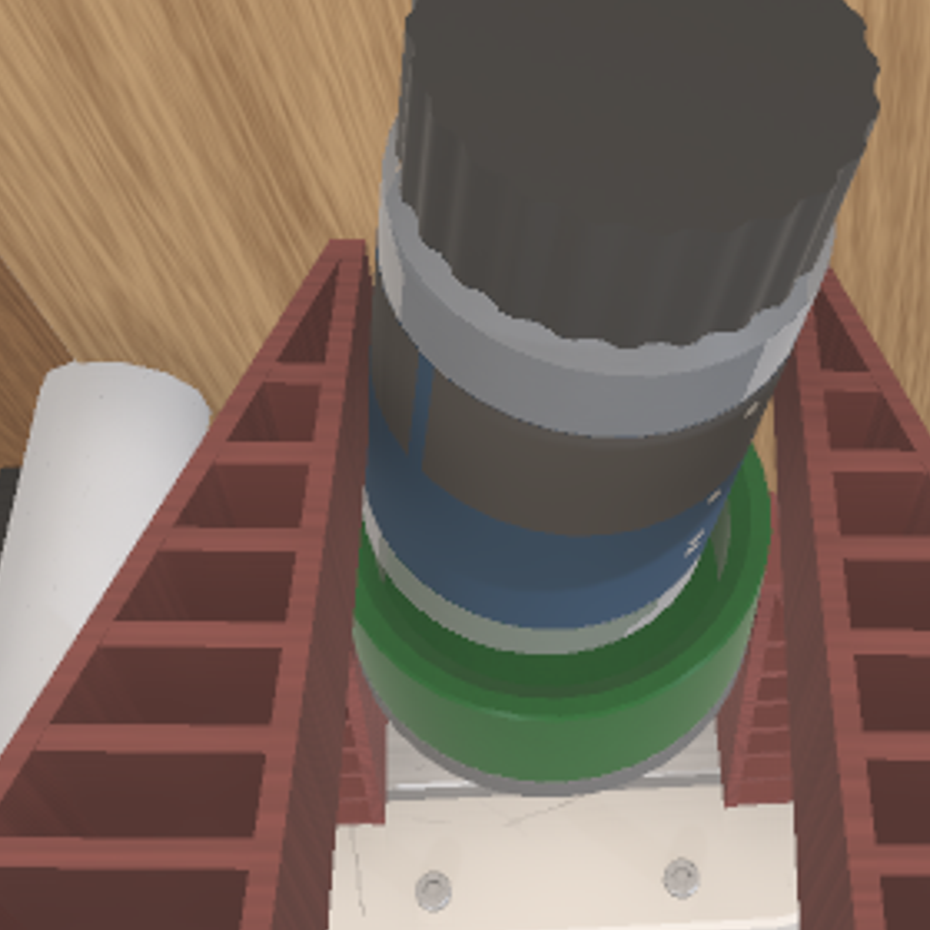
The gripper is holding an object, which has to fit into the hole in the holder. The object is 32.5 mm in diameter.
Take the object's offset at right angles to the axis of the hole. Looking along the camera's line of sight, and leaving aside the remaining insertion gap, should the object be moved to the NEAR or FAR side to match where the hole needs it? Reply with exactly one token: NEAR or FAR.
FAR
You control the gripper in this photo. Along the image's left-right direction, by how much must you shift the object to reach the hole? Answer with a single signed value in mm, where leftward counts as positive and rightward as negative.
-2 mm
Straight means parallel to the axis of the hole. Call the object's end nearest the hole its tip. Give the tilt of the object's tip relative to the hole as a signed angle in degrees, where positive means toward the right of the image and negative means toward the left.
-7°
